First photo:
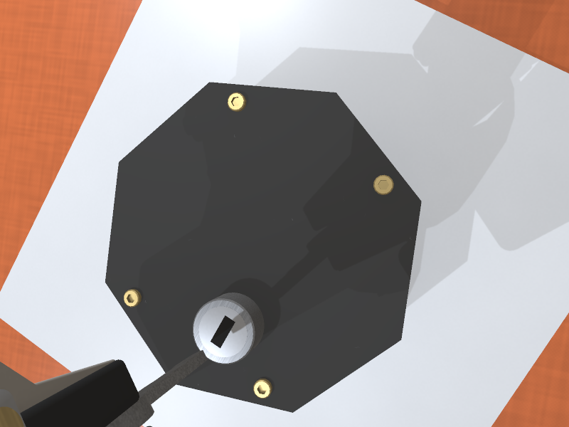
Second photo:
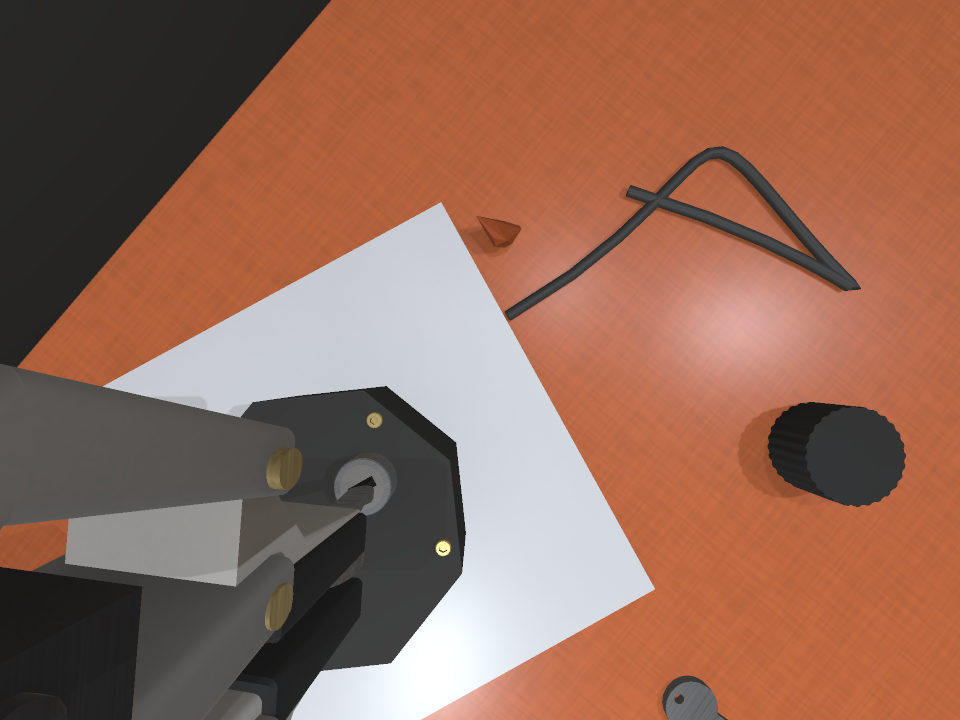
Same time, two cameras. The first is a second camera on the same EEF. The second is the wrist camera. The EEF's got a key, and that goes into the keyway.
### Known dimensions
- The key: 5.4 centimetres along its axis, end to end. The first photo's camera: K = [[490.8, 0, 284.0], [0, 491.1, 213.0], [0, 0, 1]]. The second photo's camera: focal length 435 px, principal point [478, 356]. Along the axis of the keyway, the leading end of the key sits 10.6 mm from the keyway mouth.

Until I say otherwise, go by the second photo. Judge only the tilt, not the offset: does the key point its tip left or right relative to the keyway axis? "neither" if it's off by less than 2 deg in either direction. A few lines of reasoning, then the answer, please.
Tip at [366, 490]
10 mm back along its center line: [356, 500]
If it were straight, that would be at [356, 500]
The difference has a component of 0.0 px right
At about 3.86 px/mm, that's 0.0 / 3.86 = 0.0 mm
Its tail end leans asin(0.0 / 10) = 0° that way
Final answer: neither
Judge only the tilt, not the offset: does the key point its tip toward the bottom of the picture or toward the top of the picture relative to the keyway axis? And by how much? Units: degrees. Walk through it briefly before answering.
Tip at [366, 490]
10 mm back along its center line: [356, 500]
If it were straight, that would be at [356, 500]
The difference has a component of 0.0 px toward the bottom of the picture
At about 3.9 px/mm, that's 0.0 / 3.9 = 0.0 mm
Its tail end leans asin(0.0 / 10) = 0° that way
Final answer: 0 deg
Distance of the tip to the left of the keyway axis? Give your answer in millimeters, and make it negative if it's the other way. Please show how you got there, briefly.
Tip at [366, 490], keyway at [362, 487]
Gap along the axis ≈ 10.6 mm
Pushed straight in, it lands at [376, 480]
Its miss has a component of 13.8 px right
Scale that way ≈ 3.26 px/mm
Offset = 13.8 / 3.26 = 4.2 mm
Final answer: -4.2
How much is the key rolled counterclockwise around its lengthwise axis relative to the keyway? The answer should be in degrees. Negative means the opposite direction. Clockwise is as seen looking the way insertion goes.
-30
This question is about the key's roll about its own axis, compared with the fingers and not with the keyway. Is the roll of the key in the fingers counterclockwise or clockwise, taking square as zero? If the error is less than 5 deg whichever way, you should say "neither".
neither
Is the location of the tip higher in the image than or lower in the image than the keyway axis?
Higher
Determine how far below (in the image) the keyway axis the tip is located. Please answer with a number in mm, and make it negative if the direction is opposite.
-2.0
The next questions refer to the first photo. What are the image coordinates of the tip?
[197, 357]
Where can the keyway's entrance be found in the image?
[222, 331]
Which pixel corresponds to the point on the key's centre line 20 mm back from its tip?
[158, 387]
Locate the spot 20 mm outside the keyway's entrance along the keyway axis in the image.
[191, 354]
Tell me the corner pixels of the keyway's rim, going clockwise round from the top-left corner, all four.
[225, 315], [235, 322], [220, 348], [210, 341]
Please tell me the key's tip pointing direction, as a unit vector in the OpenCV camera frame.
[0.24, -0.02, 0.97]
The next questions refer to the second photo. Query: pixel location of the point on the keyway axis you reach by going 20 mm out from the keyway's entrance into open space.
[341, 507]
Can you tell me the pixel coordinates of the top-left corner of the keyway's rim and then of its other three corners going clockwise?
[347, 489], [371, 475], [376, 485], [352, 498]
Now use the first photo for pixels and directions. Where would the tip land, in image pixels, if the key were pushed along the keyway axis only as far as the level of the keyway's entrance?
[213, 345]
